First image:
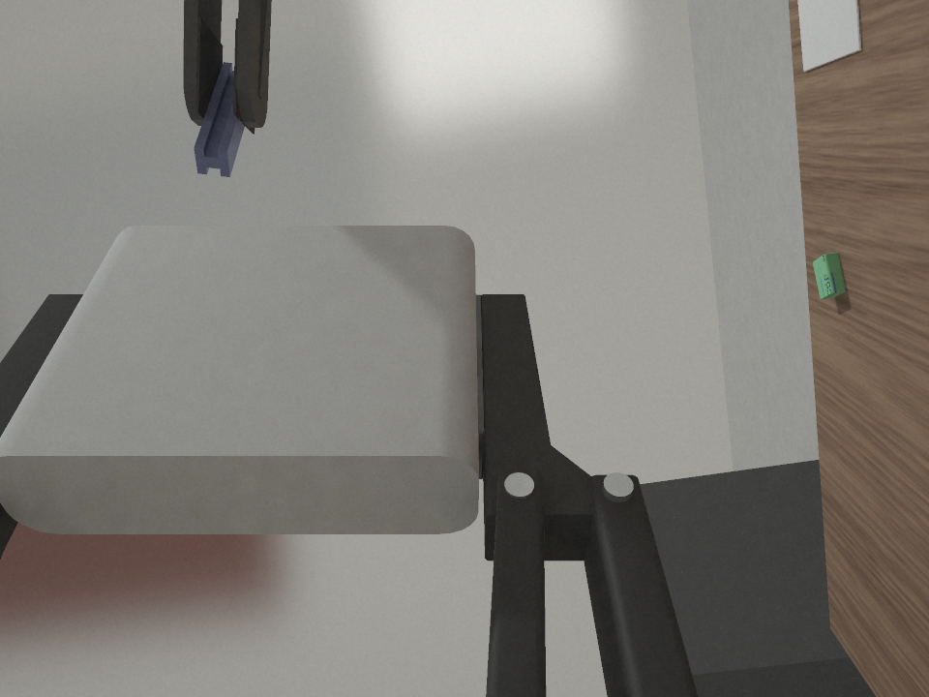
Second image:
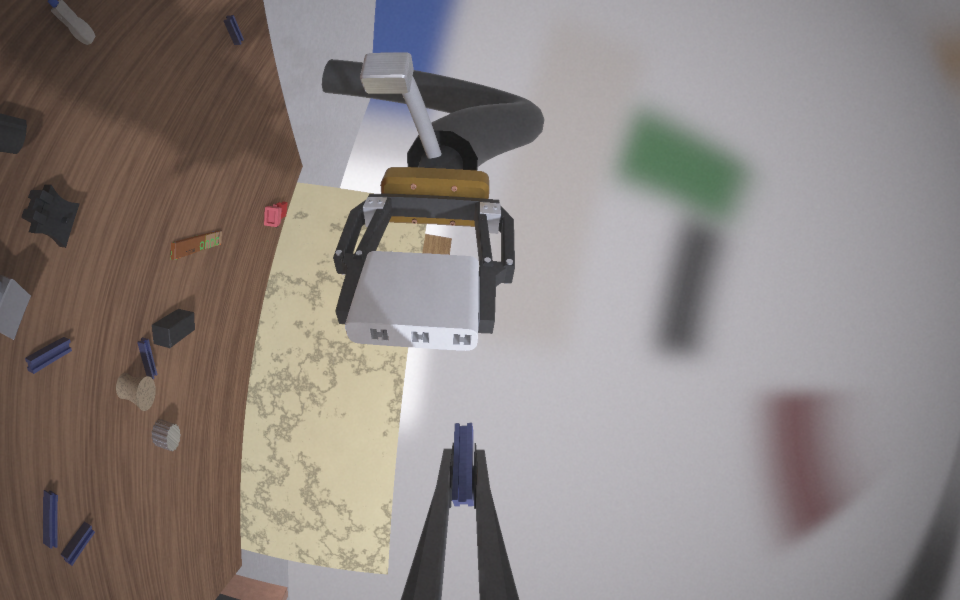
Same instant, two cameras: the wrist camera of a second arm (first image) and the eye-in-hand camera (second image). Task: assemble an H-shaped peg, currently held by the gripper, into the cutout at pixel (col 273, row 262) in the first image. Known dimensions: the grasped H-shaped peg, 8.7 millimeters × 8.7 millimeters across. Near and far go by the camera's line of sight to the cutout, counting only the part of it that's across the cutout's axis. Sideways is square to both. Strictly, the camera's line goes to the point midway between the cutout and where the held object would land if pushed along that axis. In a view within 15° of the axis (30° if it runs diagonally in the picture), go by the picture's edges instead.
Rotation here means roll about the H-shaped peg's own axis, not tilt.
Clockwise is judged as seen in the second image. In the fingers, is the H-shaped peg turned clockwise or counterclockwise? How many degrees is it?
7 deg counterclockwise
